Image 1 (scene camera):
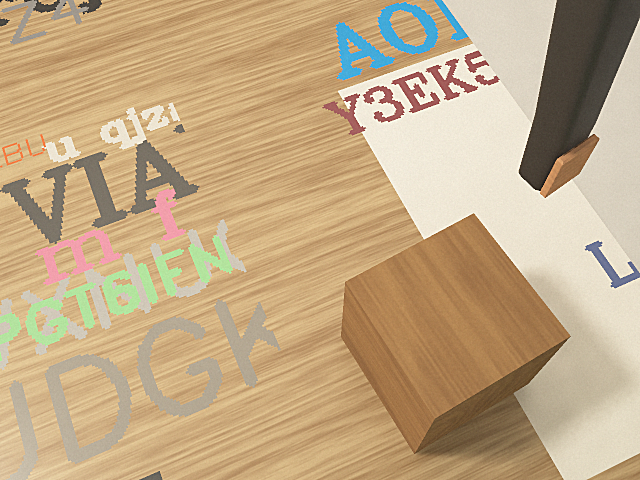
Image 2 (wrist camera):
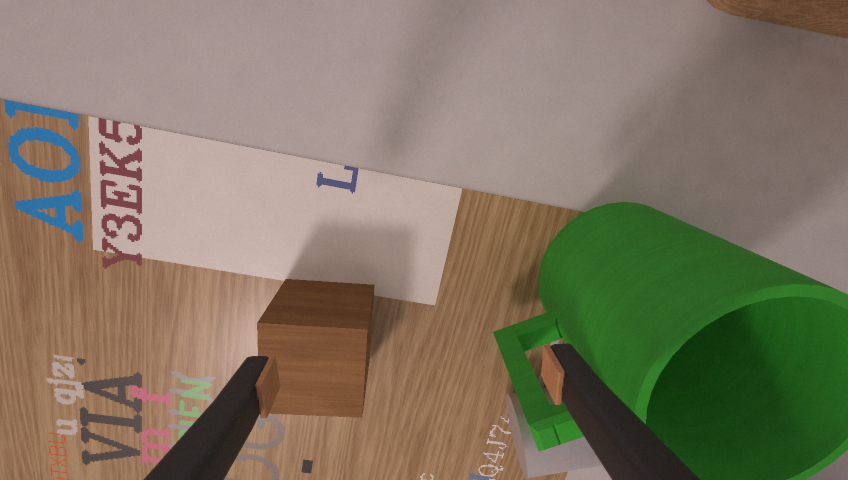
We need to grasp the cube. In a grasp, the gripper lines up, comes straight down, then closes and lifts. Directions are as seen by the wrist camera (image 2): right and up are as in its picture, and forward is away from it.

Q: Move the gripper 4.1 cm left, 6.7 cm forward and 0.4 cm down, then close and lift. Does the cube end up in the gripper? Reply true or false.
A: true

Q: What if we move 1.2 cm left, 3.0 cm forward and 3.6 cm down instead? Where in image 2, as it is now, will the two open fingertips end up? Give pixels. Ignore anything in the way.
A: (273, 441) and (488, 431)

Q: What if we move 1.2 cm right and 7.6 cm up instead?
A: (319, 122) and (581, 117)

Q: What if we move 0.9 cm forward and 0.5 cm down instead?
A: (289, 376) and (535, 366)

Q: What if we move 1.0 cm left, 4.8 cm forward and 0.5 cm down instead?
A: (292, 347) and (486, 339)

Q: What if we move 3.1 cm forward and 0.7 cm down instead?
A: (306, 363) and (519, 354)

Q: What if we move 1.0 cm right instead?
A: (311, 371) and (573, 360)

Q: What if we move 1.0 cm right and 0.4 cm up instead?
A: (313, 358) and (575, 347)

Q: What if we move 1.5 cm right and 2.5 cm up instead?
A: (327, 287) and (589, 278)
